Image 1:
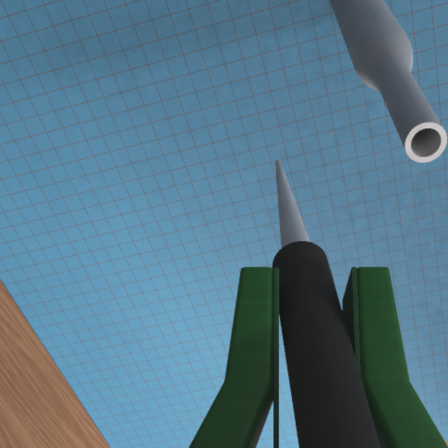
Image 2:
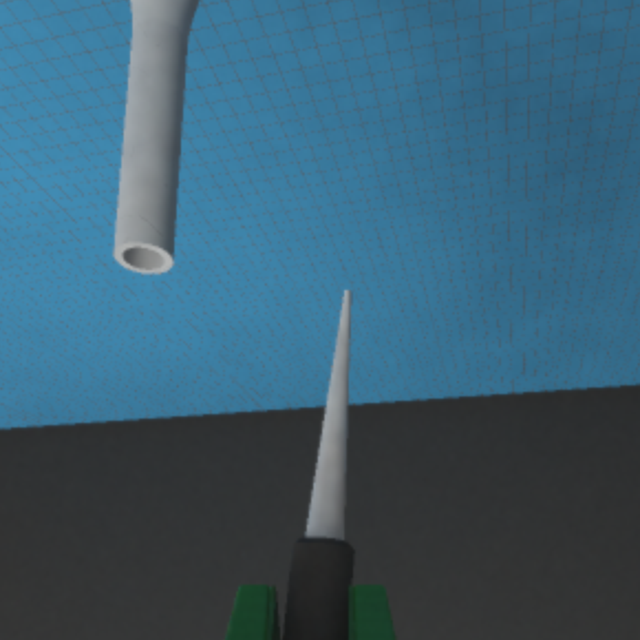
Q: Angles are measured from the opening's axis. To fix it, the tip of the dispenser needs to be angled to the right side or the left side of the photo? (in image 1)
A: It needs to be angled to the right side.

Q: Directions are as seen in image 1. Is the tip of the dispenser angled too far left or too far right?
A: Too far left

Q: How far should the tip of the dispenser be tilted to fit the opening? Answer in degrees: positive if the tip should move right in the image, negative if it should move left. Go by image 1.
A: +4°

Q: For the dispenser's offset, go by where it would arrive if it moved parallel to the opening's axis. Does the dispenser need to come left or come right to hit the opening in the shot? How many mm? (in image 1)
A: Right, 32.8 mm

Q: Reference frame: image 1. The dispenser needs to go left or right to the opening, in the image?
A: Right
